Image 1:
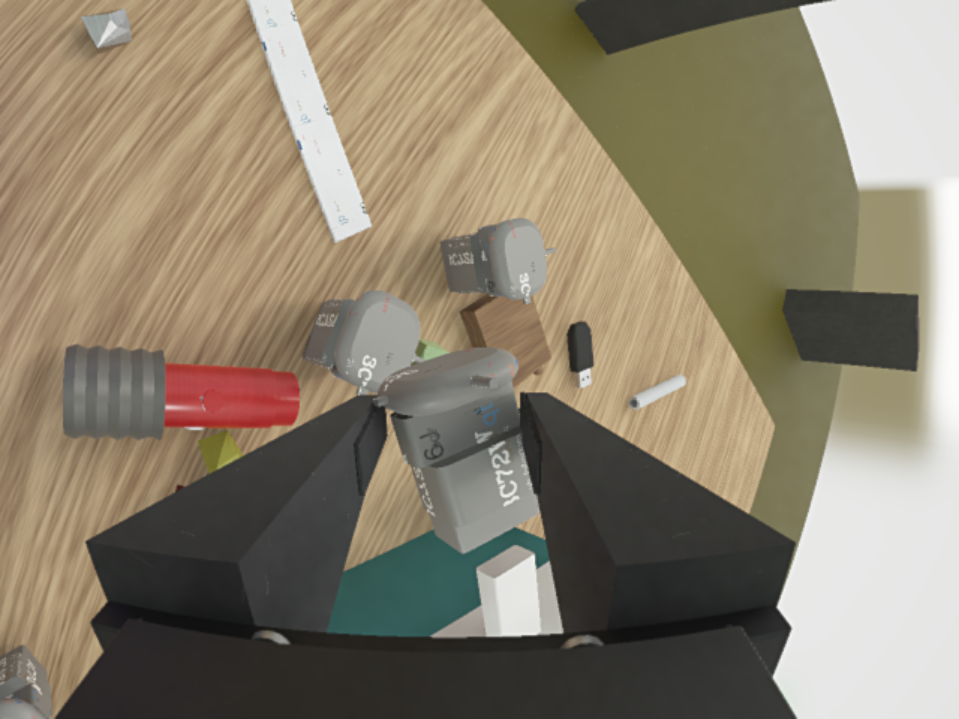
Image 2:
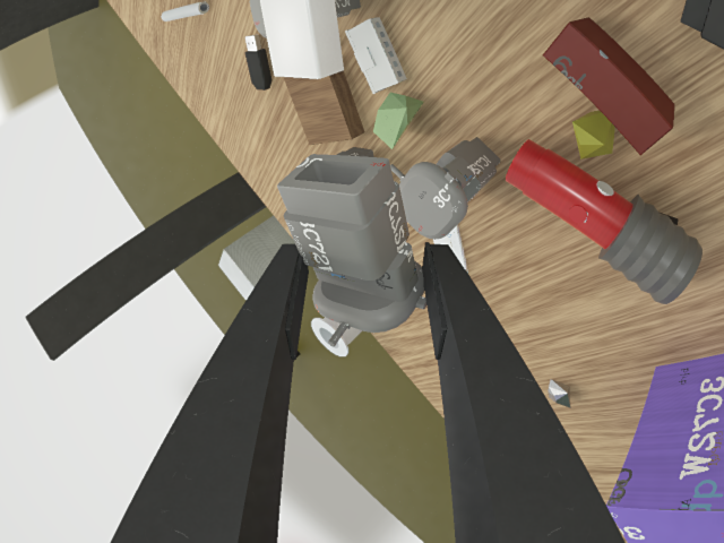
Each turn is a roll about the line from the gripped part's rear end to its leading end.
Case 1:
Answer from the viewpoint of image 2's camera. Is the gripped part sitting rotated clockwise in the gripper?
Yes
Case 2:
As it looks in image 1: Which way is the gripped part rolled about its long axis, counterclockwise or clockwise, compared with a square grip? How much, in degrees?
30 degrees counterclockwise
